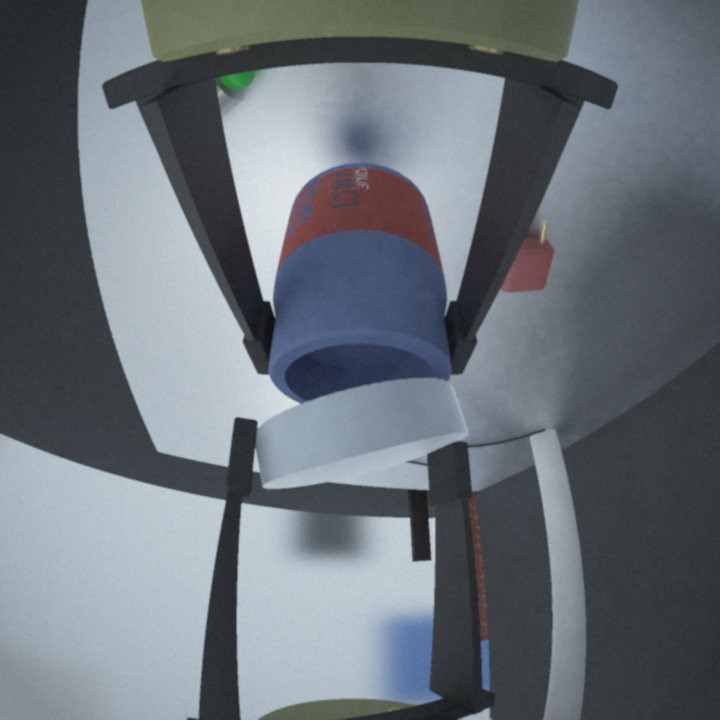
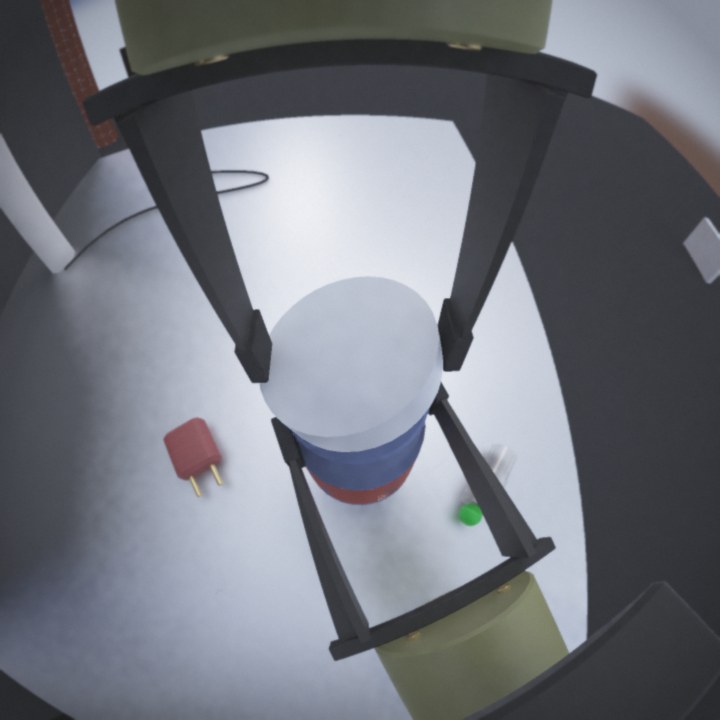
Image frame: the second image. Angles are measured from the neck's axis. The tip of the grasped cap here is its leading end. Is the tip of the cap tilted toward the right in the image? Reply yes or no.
yes
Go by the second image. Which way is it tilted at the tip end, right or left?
right
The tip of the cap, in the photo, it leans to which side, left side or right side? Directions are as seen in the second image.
right
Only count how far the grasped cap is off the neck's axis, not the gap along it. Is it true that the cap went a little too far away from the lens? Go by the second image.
Yes
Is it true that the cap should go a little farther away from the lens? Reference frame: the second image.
No
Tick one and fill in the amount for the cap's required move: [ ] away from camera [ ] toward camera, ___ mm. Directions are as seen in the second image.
Toward camera, 3.3 mm
